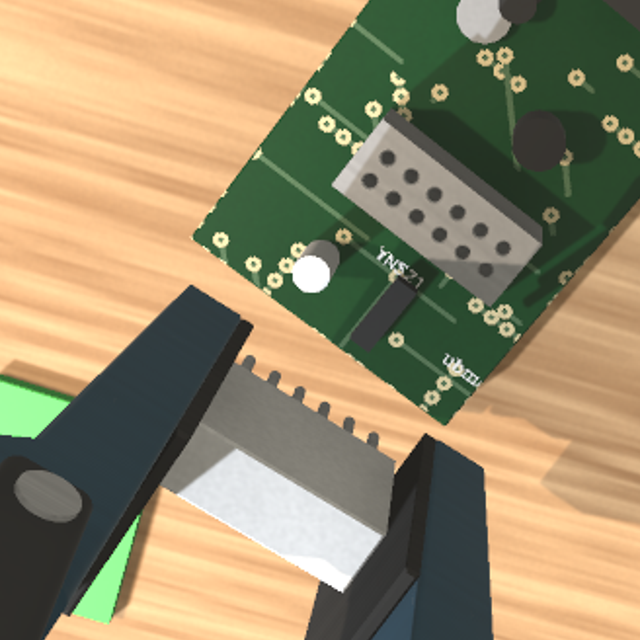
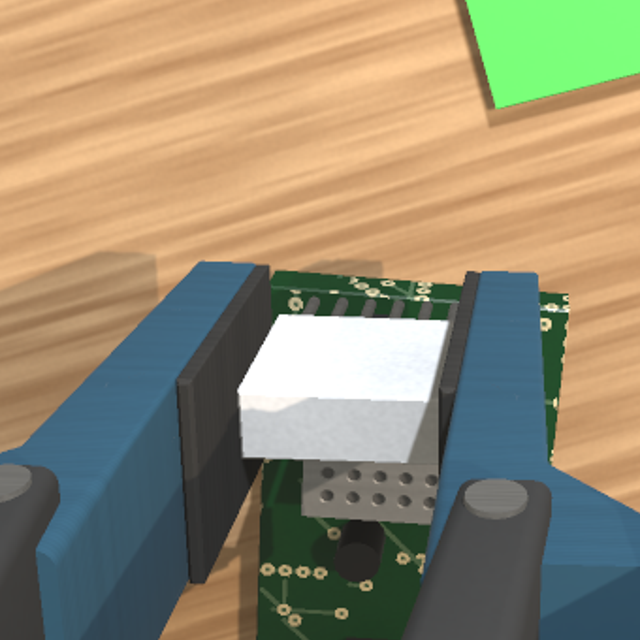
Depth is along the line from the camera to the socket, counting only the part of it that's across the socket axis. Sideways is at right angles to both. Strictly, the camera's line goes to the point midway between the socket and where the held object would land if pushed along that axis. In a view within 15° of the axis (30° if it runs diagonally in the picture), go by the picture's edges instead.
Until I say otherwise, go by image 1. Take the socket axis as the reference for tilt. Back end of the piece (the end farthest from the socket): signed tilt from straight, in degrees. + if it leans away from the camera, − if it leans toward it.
-2°

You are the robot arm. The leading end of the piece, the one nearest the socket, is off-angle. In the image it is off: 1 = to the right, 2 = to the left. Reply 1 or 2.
2

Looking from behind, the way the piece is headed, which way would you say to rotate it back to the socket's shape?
Clockwise.

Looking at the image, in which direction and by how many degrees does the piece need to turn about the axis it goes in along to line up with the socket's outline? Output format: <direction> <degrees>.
clockwise 4

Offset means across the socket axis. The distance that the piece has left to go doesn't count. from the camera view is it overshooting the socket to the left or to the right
to the left

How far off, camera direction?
27 mm too far from the camera.
